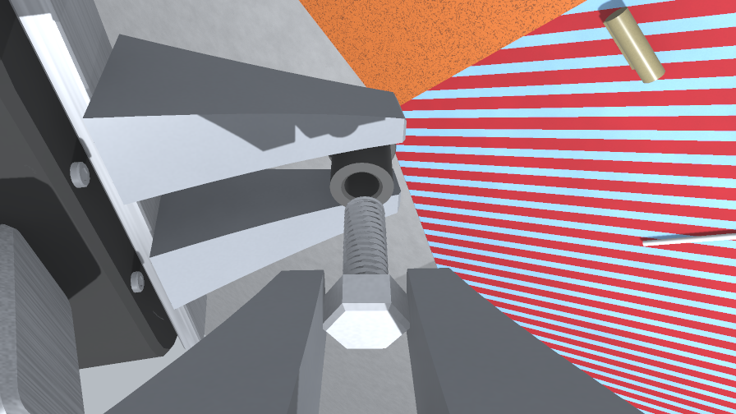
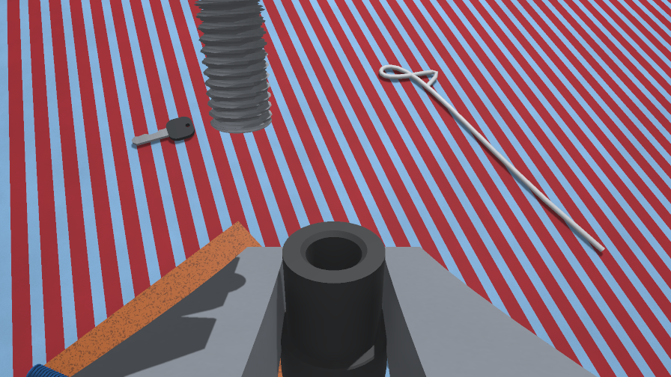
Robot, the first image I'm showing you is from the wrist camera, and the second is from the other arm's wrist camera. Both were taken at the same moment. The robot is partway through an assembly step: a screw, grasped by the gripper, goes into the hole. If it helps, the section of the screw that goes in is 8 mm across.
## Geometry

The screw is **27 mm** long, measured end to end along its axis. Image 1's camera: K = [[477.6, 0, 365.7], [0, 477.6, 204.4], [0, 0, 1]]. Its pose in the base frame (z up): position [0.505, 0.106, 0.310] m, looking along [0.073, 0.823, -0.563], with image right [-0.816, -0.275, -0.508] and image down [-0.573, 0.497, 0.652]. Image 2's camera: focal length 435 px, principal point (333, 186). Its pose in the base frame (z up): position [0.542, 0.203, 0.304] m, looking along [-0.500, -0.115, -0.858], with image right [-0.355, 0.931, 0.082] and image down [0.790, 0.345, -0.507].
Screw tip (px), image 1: (364, 210)
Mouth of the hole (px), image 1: (361, 187)
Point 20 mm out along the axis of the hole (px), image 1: (362, 250)
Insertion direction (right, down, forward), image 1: [-0.01, -0.69, 0.72]
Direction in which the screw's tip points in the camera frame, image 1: [-0.01, -0.69, 0.72]
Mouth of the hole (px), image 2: (333, 249)
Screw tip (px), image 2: (242, 123)
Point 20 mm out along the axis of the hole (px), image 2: (333, 122)
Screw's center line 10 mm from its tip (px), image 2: (233, 43)
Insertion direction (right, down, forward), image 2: [0.00, 0.88, 0.47]
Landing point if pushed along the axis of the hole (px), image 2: (255, 247)
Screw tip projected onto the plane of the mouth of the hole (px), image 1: (363, 148)
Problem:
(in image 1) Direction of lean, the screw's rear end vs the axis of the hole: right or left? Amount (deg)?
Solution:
0°
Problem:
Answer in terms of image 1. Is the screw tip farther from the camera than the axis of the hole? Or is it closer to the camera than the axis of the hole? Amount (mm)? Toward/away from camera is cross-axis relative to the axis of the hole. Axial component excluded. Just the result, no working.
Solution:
Closer, 11.9 mm
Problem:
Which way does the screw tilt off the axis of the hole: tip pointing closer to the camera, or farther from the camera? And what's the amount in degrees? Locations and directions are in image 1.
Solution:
0°
